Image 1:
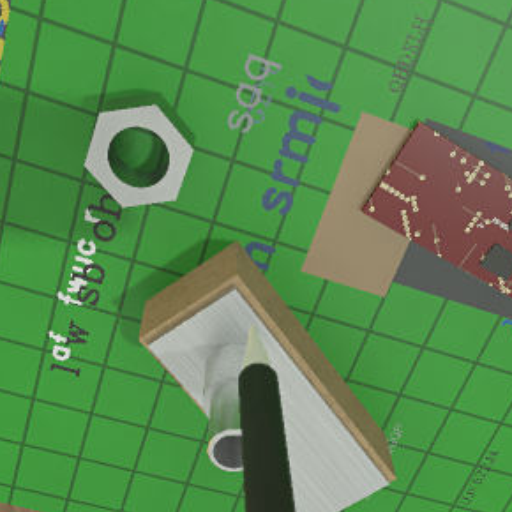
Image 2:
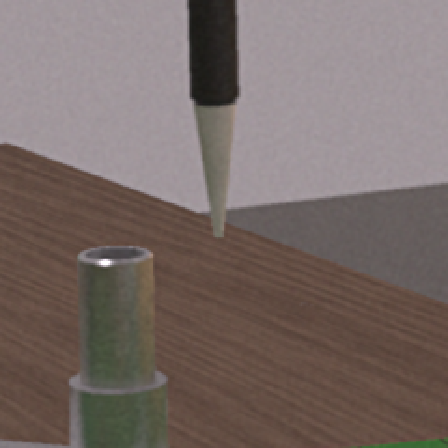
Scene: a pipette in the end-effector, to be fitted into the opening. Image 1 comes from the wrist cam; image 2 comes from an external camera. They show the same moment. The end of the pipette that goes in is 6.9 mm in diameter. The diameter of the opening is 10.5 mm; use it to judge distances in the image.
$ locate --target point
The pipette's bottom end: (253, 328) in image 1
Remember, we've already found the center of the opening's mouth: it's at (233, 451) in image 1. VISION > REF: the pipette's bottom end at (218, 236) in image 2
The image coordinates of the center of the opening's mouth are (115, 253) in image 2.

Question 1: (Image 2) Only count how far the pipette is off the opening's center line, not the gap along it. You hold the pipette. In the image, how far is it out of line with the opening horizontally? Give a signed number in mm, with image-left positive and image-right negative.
-17 mm

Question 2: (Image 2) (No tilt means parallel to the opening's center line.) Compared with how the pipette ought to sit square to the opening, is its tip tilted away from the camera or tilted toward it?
Away from the camera

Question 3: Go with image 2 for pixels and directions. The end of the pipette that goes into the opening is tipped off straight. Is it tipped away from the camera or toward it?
away

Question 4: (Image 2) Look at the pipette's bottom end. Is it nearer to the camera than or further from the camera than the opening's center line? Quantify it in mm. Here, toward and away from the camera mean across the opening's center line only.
37 mm nearer

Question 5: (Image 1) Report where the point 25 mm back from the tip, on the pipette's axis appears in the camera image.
(258, 386)

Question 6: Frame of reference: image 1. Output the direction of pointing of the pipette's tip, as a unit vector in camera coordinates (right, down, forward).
[-0.08, -0.53, 0.84]

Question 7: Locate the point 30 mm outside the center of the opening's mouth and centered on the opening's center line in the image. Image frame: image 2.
(111, 83)

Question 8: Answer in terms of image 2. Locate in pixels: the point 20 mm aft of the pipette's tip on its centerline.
(215, 113)

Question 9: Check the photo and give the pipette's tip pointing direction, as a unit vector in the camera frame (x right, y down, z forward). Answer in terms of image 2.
[0.02, 0.98, 0.17]

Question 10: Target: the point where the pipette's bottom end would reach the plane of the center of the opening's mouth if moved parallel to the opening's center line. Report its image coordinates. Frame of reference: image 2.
(219, 300)

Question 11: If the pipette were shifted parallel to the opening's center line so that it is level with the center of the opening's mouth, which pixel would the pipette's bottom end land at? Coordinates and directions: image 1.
(252, 307)
